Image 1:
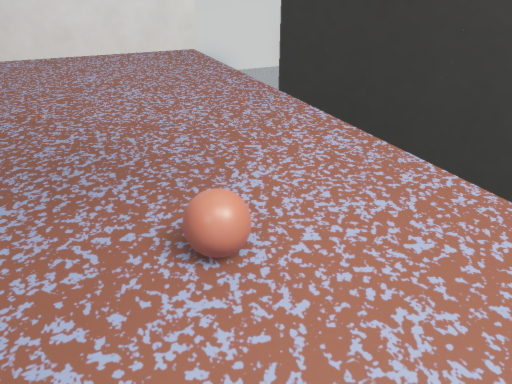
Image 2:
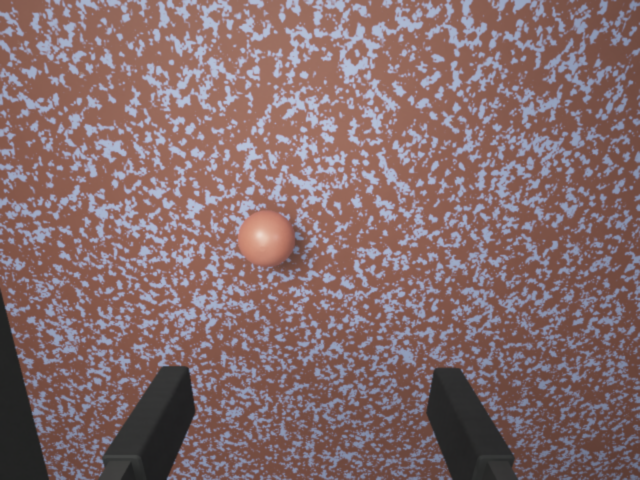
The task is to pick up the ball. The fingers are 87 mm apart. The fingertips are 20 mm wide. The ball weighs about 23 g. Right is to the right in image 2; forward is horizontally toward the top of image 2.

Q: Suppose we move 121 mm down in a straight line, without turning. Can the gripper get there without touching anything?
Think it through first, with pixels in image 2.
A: Path of the gripper's tip: (312, 390) to (313, 260)
Height above the table: 147 mm to 26 mm
After 109 mm, a finger hits the ball at (249, 253).
Answer: No.
